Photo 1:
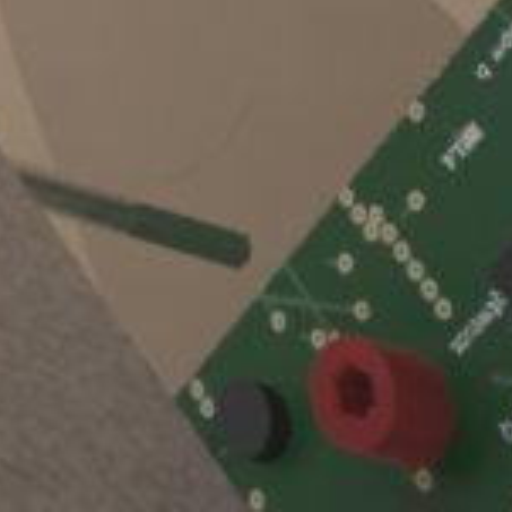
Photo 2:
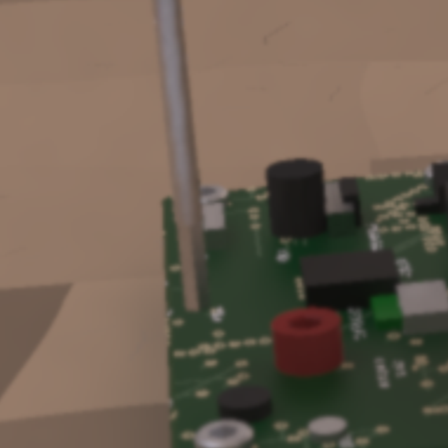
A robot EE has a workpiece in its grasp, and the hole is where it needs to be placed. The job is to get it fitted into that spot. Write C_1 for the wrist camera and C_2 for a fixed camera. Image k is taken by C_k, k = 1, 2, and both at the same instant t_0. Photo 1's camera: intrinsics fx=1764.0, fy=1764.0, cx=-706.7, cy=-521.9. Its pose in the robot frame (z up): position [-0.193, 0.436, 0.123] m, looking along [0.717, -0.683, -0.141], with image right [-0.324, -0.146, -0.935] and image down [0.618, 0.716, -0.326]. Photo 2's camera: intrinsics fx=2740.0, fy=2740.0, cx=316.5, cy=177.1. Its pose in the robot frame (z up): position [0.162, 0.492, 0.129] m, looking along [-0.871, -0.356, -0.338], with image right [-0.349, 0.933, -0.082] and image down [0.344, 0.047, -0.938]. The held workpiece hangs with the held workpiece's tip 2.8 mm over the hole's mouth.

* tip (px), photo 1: [239, 249]
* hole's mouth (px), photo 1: [351, 392]
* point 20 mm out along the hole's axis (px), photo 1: [103, 318]
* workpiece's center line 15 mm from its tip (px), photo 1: [66, 196]
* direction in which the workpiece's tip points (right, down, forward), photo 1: [0.93, 0.33, 0.14]
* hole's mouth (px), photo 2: [305, 321]
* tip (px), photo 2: [198, 307]
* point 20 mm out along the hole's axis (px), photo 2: [290, 146]
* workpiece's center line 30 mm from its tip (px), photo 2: [170, 39]
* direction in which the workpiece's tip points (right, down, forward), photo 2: [0.08, 0.94, 0.34]
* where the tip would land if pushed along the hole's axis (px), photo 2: [201, 331]
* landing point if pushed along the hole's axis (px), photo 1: [271, 259]
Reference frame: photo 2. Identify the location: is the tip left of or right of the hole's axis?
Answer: left
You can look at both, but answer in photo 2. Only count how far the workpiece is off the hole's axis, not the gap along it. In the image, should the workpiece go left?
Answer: No
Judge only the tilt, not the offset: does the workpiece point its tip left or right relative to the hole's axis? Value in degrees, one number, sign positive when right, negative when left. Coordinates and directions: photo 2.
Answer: 0
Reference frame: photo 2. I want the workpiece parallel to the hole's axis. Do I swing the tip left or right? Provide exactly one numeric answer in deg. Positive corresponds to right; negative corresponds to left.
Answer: 0
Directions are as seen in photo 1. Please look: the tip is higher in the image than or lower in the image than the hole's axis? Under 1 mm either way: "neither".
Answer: higher
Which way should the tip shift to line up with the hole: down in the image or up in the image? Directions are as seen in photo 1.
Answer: down
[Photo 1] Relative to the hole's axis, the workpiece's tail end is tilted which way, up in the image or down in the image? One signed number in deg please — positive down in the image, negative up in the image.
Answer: 0
